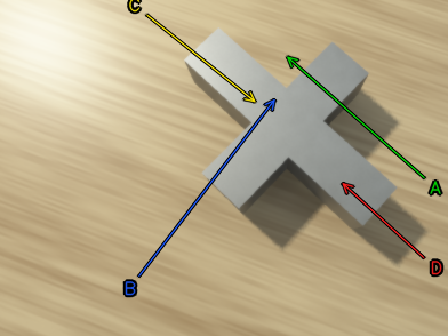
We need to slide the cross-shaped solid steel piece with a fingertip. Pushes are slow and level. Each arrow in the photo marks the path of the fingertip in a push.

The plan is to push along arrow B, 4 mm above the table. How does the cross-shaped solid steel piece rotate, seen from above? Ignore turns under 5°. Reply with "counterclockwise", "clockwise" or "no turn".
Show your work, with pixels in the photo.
The push goes from [139, 276] to [274, 100].
In the photo, it goes mostly up.
The center of mass is at [286, 130]. Projected to the push's height, it's at [286, 135].
The push's line passes left of the center of mass.
Pushing up, left of the center of mass, turns it clockwise.
Answer: clockwise
